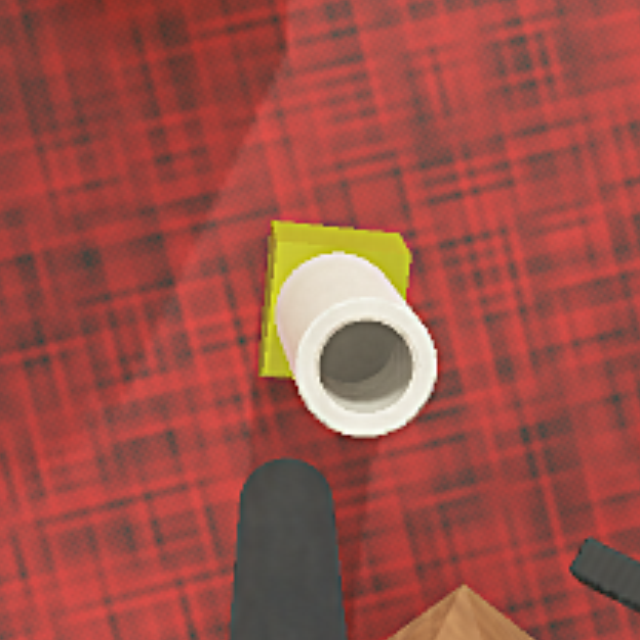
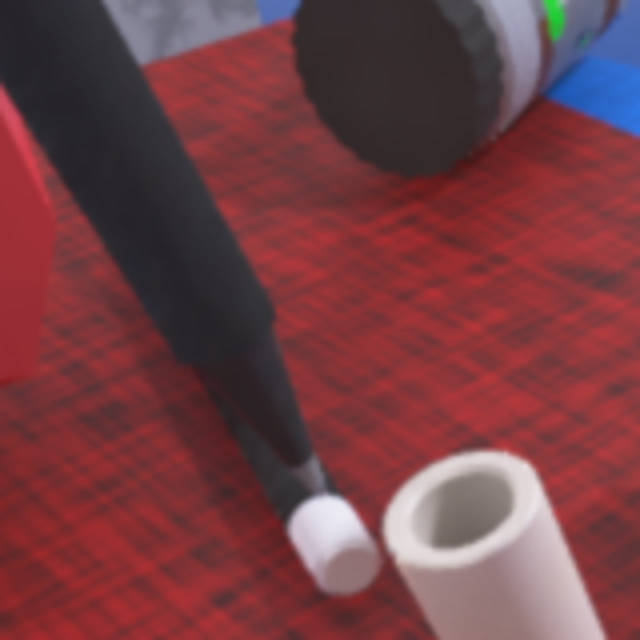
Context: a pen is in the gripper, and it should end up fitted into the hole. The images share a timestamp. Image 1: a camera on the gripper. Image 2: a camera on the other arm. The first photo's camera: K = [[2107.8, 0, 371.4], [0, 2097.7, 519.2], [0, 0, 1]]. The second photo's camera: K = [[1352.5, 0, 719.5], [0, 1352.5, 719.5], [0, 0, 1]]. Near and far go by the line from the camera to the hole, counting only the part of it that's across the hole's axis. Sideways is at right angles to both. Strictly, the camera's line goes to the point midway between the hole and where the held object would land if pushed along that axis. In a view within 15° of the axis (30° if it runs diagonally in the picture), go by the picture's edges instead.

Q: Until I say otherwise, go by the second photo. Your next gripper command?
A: Tilt the pen's back end 4° closer to the camera, pivoting on its leading end. Shift the pen 12 mm right and 9 mm closer to the camera. Then push it straight in.
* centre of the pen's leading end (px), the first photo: (285, 461)
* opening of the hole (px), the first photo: (366, 368)
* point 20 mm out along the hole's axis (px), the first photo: (384, 401)
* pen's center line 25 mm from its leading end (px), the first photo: (286, 514)
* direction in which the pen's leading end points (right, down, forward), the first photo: [-0.04, -0.26, 0.97]
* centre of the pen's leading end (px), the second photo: (322, 495)
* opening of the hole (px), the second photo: (459, 506)
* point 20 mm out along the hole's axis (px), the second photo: (383, 349)
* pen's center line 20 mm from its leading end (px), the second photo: (226, 334)
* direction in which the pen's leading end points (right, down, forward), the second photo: [0.24, 0.64, 0.73]
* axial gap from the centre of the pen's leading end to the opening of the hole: 3 mm
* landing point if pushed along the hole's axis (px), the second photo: (333, 512)
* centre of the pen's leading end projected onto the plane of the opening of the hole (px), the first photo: (284, 457)

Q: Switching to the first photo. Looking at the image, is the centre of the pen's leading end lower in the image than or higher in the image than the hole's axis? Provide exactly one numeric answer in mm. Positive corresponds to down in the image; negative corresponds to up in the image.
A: 11
